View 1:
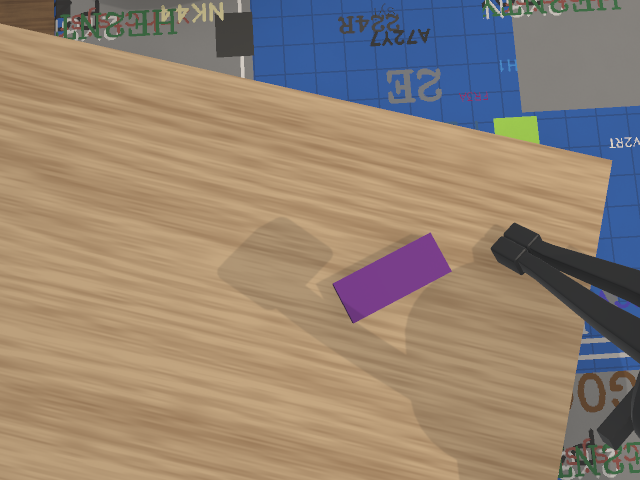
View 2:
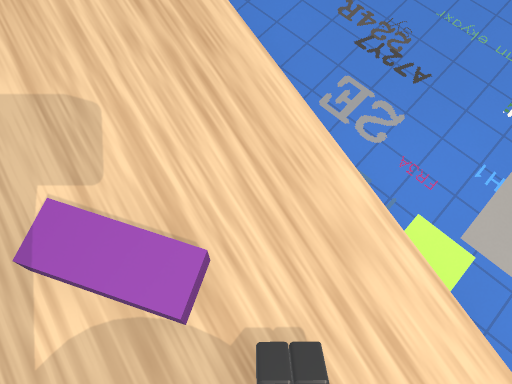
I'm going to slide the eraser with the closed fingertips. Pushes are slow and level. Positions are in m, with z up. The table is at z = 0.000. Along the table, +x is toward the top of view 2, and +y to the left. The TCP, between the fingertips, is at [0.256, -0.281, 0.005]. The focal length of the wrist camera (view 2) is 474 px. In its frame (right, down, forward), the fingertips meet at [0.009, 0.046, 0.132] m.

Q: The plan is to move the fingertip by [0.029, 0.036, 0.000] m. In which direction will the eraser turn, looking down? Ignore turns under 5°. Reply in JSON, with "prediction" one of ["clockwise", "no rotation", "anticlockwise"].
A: {"prediction": "anticlockwise"}
